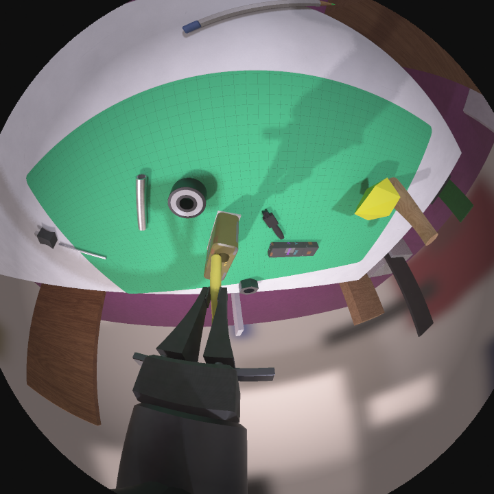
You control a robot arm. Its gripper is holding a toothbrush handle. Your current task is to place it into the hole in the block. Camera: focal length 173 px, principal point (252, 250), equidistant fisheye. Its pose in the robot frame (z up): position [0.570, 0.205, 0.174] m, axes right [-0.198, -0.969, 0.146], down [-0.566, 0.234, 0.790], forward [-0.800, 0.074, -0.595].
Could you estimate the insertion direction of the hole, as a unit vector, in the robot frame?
[-0.06, -0.09, -0.99]

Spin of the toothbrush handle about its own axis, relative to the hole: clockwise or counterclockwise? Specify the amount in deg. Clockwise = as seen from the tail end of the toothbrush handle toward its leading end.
Hard to tell from this view: probably between 6° clockwise and 25° counterclockwise. I'd look again from closer, or from another side.

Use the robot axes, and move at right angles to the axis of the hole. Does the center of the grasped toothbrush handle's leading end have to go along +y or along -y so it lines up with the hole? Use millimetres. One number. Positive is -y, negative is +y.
5.2

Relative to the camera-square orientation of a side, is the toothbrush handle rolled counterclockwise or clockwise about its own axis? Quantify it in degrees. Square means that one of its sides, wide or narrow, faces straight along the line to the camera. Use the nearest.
Can't tell exactly from this view: somewhere between 6° counterclockwise and 36° counterclockwise. I'd look again from closer, or from another side.

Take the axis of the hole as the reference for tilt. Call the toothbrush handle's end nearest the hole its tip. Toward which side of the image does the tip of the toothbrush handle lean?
Left

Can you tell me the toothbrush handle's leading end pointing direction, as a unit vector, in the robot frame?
[-0.06, -0.05, -1.00]

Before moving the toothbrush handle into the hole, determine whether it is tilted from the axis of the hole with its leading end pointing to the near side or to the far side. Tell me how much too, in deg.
1° to the far side

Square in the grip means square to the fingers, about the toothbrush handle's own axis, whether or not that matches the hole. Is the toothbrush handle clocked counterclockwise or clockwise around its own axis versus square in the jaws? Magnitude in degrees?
Hard to tell from this view: probably between 26° clockwise and 4° counterclockwise. A closer look or another angle would help.

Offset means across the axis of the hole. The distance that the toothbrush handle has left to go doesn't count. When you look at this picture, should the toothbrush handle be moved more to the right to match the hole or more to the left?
right

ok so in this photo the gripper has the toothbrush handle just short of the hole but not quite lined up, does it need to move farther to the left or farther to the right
farther to the right

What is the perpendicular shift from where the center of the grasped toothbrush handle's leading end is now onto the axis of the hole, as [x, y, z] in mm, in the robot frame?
[-6.5, -5.2, 0.9]

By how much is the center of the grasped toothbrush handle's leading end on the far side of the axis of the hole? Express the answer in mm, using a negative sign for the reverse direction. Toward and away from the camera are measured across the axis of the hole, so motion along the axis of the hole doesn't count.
-3.9

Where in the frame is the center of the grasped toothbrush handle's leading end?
(216, 256)

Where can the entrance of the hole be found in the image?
(222, 257)

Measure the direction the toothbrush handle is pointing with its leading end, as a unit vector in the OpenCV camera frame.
[-0.09, -0.77, 0.63]

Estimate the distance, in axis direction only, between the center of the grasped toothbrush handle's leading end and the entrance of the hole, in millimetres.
1.3

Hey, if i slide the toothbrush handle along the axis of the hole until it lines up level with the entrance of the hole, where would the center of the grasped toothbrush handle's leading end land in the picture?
(216, 255)

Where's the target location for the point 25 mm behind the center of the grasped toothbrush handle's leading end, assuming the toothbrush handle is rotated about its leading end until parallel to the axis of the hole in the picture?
(214, 274)

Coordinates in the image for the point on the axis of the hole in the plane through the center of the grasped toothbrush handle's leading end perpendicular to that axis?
(222, 258)
